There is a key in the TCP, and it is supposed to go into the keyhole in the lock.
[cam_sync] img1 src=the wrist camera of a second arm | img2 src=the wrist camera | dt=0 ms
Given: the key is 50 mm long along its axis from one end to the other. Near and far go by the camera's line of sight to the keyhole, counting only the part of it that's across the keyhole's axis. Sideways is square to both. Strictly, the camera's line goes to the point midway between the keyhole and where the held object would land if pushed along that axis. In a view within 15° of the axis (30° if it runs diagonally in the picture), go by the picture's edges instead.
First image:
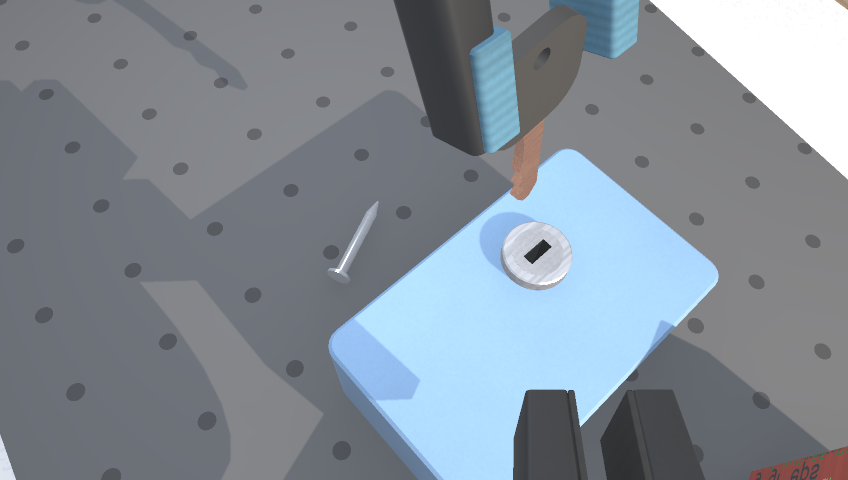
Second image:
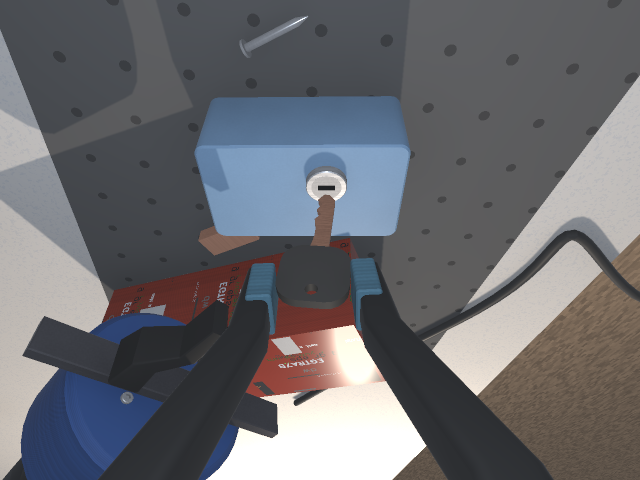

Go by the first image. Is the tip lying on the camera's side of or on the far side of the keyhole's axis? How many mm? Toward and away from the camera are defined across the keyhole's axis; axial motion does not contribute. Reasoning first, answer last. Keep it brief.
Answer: The first image: tip at [521, 194], keyhole at [537, 251]
The second image: tip at [327, 197], keyhole at [326, 187]
Let g be the gap along the axis, d the offset away from the first image's camera, and s the offset to the right in the first image
s ≈ -8.0 mm
In the first image it looks 10.5 mm out along the axis: 0.48 g + 0.88 d + 0.05 s = 10.5
In the second image it looks 3.5 mm out along the axis: 0.67 g - 0.32 d + 0.67 s = 3.5
Solving: g = 15.2 mm, d = 4.1 mm
Final answer: 4.1 mm to the far side
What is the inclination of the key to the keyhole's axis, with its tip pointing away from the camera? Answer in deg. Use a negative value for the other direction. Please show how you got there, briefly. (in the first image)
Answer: Tip at [521, 194]
50 mm back along its center line: [536, 33]
If it were straight, that would be at [575, 26]
The difference has a component of 16.4 px towards the camera
At about 4.69 px/mm, that's 16.4 / 4.69 = 3.5 mm
Its rear end leans asin(3.5 / 50) = 4° that way, so its tip points away from the camera
Final answer: 4
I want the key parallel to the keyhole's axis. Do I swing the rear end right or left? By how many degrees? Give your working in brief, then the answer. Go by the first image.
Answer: Tip at [521, 194]
50 mm back along its center line: [536, 33]
If it were straight, that would be at [575, 26]
The difference has a component of 33.7 px left
At about 6.45 px/mm, that's 33.7 / 6.45 = 5.2 mm
Its rear end leans asin(5.2 / 50) = 6° that way, so its tip points right
Final answer: 6° right
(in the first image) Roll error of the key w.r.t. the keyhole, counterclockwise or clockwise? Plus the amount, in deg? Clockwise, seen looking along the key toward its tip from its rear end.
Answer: 1° counterclockwise
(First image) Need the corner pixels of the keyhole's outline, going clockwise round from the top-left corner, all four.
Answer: [523, 256], [543, 239], [551, 246], [532, 264]
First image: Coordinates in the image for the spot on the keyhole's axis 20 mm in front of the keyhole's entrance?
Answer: [555, 210]
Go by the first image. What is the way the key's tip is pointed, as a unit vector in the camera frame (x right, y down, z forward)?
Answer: [0.08, 0.43, 0.90]
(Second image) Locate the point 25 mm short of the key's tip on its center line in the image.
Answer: [319, 244]
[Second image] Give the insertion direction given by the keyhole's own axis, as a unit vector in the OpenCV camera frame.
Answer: [0.02, -0.75, 0.66]
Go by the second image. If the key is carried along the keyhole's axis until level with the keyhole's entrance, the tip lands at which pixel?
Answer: [326, 171]
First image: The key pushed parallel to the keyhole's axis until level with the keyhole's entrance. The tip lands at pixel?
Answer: [511, 226]
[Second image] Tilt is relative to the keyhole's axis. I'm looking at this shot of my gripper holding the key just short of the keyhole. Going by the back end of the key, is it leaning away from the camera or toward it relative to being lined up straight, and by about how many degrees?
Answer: Toward the camera, 4°
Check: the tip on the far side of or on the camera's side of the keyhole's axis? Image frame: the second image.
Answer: Camera's side
